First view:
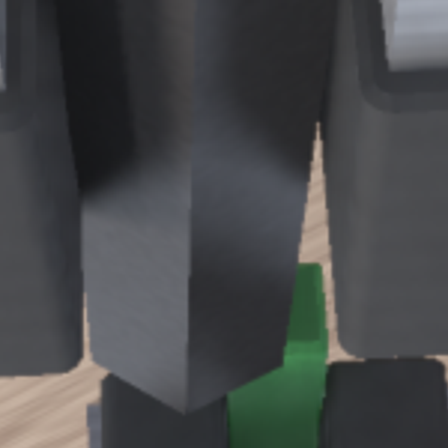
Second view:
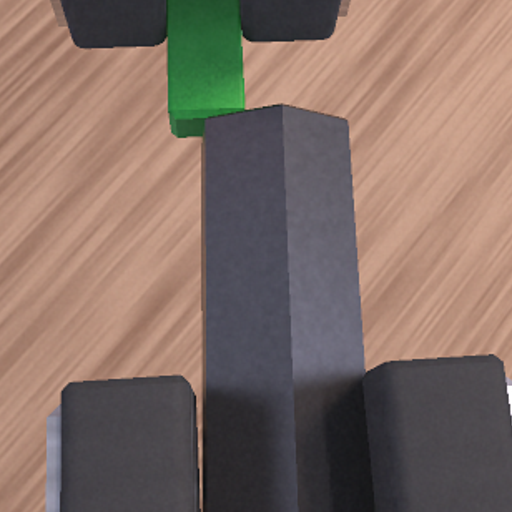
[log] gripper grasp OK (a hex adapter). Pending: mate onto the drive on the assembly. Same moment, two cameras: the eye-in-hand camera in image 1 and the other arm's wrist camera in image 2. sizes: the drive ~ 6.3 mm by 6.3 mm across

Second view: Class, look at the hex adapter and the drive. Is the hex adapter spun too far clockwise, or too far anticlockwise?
clockwise

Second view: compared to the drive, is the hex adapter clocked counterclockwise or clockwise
clockwise

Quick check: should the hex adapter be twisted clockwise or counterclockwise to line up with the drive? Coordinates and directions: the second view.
counterclockwise

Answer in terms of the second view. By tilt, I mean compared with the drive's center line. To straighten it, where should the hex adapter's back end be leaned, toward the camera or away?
It should be leaned away from the camera.

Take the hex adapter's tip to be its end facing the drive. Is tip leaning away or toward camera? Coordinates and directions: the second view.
away

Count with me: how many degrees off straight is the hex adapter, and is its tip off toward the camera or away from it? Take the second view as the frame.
1.7 degrees, away from the camera.

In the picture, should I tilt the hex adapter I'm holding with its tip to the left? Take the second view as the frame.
Yes

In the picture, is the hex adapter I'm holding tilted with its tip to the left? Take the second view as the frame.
No

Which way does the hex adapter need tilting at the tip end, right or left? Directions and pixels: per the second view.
Left

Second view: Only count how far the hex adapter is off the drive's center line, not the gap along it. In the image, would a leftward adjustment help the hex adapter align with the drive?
Yes

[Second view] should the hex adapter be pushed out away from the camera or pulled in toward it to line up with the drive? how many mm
pushed out away from the camera, 1 mm
